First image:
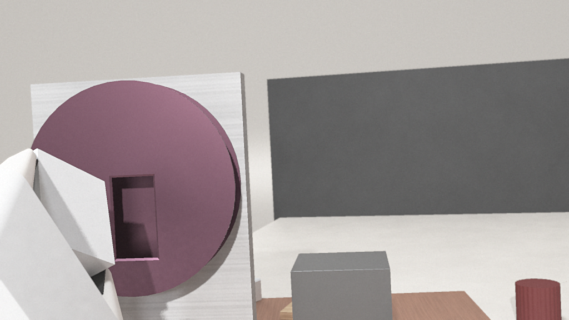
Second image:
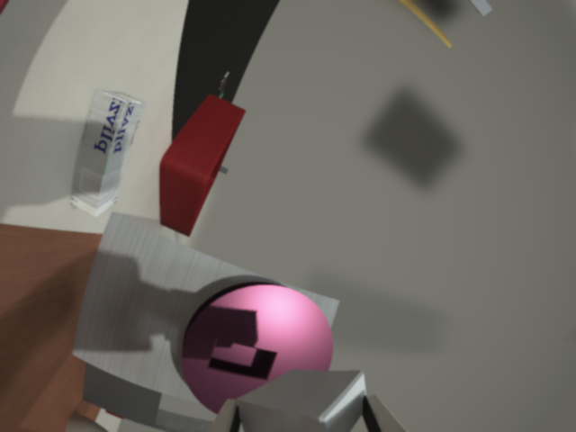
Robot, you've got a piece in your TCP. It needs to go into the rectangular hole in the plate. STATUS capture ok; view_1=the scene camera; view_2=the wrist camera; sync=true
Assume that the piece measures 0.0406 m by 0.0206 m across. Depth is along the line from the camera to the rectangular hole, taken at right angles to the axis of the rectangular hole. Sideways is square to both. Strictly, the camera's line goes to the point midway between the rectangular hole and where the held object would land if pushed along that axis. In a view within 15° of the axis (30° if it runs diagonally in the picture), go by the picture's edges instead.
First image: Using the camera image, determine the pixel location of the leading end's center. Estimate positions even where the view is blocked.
[93, 232]

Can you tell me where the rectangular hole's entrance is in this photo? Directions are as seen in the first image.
[134, 217]

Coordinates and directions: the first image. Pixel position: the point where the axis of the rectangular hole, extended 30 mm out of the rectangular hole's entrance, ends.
[113, 226]

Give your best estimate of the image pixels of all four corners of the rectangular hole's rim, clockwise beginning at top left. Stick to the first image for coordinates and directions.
[111, 177], [152, 175], [157, 258], [115, 259]

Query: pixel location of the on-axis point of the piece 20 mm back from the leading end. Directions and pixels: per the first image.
[58, 218]

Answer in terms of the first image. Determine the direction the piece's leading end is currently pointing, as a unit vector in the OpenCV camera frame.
[0.48, 0.37, 0.79]

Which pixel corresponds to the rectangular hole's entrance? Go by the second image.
[242, 361]

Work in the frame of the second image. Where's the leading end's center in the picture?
[269, 400]

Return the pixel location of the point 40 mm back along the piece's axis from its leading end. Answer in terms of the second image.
[348, 411]

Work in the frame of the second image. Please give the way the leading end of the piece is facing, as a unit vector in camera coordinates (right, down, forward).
[-0.80, 0.30, 0.52]

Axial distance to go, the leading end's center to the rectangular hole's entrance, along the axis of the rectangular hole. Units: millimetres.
51.6 mm

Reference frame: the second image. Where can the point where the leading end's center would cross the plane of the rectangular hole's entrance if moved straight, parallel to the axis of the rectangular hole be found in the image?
[244, 359]

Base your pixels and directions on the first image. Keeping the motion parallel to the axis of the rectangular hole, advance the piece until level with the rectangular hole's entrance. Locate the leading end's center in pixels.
[131, 216]

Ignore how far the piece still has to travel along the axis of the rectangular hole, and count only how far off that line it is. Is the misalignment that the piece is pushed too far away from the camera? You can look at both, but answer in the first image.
Yes

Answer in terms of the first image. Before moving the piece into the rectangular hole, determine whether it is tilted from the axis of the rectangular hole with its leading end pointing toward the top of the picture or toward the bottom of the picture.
down

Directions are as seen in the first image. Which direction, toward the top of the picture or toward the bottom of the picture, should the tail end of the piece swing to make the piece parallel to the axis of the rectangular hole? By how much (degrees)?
down, 32°

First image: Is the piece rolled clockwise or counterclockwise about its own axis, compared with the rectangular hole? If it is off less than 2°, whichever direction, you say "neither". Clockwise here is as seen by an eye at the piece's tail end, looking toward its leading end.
counterclockwise

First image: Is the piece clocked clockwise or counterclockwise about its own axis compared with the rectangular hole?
counterclockwise

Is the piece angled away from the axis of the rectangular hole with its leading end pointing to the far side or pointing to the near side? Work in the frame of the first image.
near side

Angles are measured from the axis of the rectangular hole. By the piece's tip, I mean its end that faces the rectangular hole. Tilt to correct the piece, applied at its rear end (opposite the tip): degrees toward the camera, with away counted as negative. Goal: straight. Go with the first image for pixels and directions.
15°

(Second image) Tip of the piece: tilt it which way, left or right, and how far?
35° to the right

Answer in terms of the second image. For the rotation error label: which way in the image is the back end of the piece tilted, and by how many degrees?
Right, 35°
